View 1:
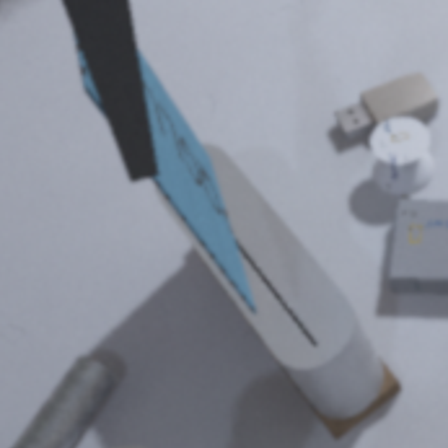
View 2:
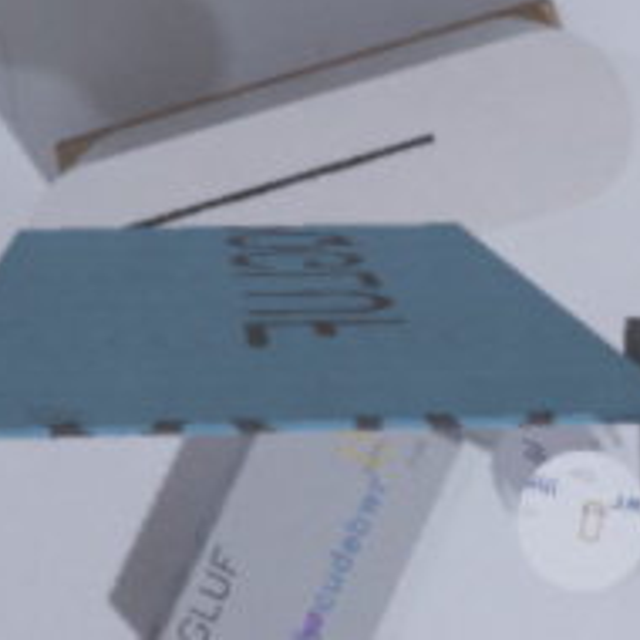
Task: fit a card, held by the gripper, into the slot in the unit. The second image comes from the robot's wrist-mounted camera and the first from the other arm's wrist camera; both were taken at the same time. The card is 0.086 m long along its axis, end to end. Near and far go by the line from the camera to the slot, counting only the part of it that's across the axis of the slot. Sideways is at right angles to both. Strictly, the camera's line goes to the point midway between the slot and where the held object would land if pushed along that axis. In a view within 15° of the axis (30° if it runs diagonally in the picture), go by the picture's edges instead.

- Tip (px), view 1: [230, 230]
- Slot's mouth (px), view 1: [263, 277]
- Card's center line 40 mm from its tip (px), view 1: [166, 139]
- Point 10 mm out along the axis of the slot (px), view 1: [252, 262]
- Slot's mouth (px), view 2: [249, 192]
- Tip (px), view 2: [241, 229]
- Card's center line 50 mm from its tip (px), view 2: [265, 313]
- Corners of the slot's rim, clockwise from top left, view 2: [69, 242], [424, 135], [427, 144], [71, 251]
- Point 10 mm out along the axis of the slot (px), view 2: [247, 204]
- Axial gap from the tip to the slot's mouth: 29 mm
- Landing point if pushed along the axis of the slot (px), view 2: [249, 191]
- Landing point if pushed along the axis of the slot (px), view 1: [262, 278]

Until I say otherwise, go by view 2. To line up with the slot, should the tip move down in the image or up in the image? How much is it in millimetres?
0 mm

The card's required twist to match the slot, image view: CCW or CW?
CCW

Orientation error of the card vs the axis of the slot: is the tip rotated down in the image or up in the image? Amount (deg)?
Down, 2 degrees

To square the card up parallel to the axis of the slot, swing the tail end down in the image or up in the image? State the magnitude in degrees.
Down, 2 degrees

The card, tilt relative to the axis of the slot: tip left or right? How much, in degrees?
Left, 5 degrees

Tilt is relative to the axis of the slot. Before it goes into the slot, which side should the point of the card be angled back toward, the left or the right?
It should be angled back toward the right.
